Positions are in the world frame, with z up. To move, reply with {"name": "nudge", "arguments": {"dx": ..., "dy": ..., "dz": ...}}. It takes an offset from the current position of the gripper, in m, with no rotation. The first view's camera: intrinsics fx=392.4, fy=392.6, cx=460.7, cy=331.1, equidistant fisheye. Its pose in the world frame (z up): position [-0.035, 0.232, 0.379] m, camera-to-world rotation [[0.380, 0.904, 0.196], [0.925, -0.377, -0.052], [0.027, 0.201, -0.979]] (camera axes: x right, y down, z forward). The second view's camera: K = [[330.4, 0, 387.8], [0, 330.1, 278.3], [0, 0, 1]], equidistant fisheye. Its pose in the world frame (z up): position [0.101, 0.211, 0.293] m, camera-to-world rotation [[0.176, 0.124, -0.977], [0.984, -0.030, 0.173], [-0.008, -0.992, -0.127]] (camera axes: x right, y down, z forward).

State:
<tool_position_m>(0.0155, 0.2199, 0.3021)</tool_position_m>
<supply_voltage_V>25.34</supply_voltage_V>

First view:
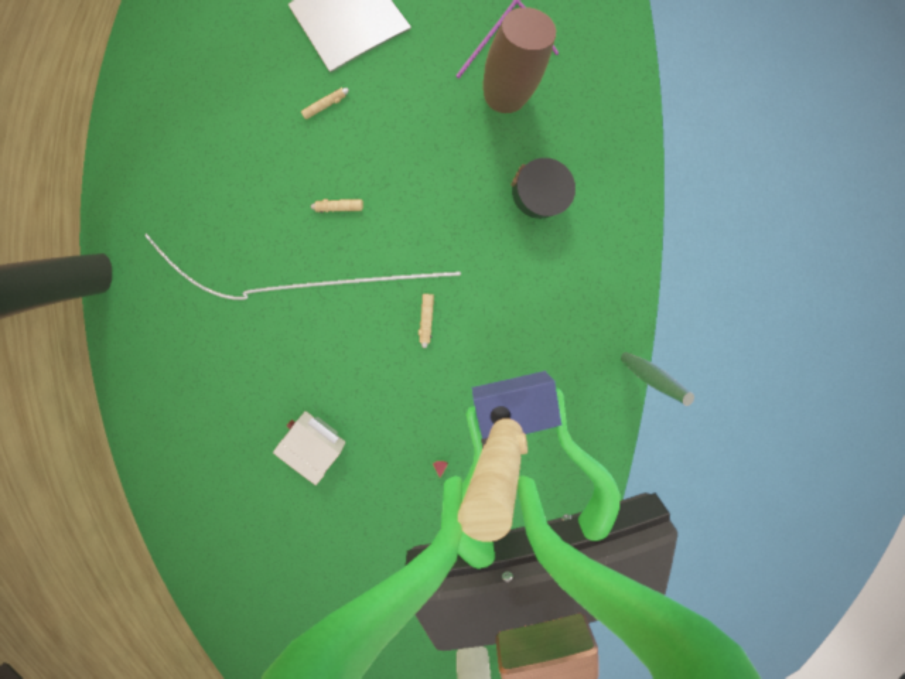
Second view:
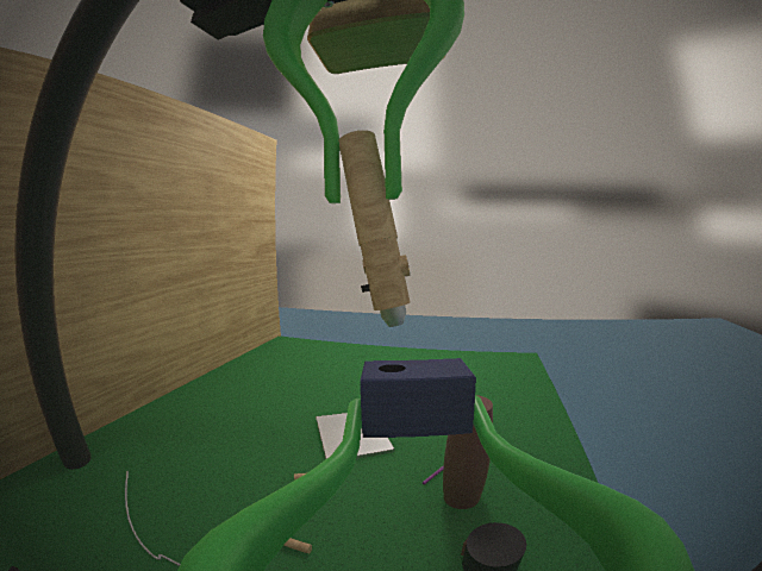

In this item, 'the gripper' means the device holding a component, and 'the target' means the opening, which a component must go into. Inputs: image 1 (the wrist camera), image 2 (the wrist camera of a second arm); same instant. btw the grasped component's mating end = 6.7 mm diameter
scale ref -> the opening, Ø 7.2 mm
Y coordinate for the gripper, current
0.2199 m

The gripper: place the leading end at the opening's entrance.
{"name": "nudge", "arguments": {"dx": 0.0005, "dy": -0.0012, "dz": -0.0116}}

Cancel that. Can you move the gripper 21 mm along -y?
{"name": "nudge", "arguments": {"dx": 0.0000, "dy": -0.0210, "dz": 0.0000}}

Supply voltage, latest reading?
25.34 V
